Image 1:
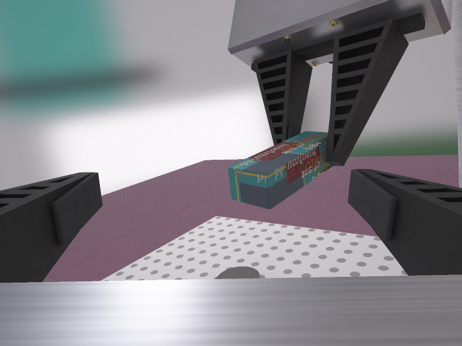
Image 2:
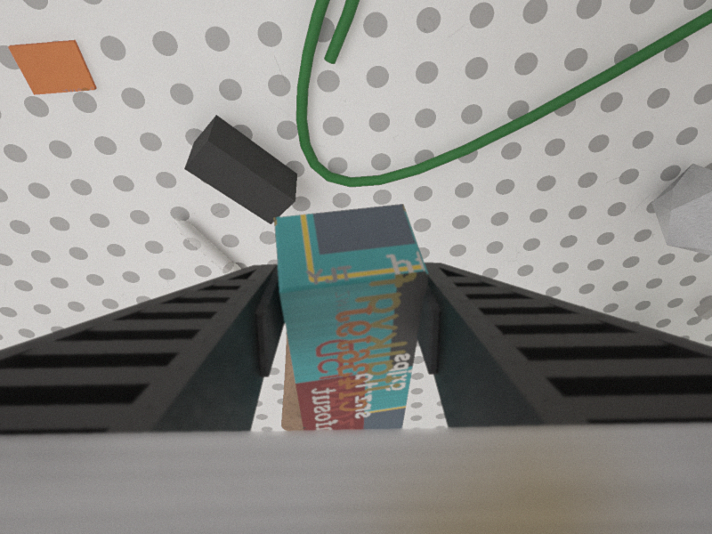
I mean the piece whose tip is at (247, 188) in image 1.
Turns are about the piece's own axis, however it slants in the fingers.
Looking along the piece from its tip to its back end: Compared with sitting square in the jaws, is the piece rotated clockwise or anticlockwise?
clockwise
